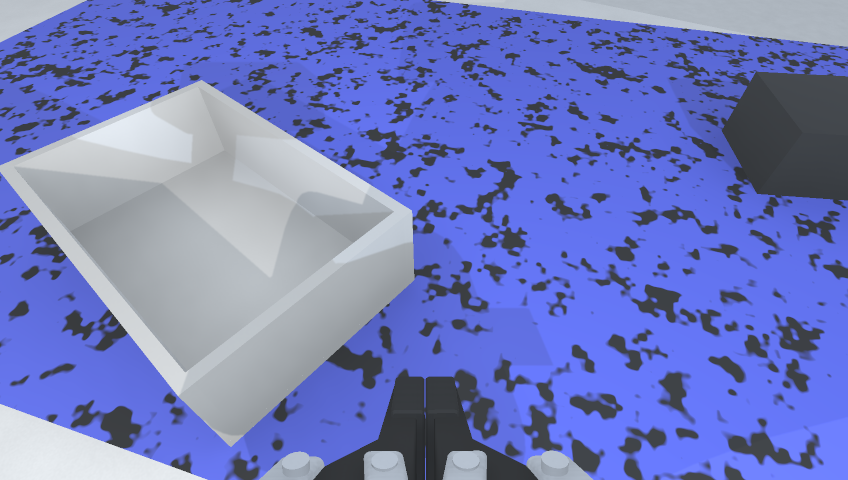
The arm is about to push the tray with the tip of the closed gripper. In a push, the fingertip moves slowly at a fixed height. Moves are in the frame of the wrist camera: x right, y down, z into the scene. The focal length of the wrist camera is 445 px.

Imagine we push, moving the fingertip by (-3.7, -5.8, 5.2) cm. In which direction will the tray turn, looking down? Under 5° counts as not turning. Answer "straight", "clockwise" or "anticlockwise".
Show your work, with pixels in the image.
The push goes from (425, 420) to (322, 203).
In the image, it goes mostly up.
The center of mass is at (218, 234). Projected to the push's height, it's at (208, 216).
The push's line passes right of the center of mass.
Pushing up, right of the center of mass, turns it counterclockwise.
Answer: anticlockwise
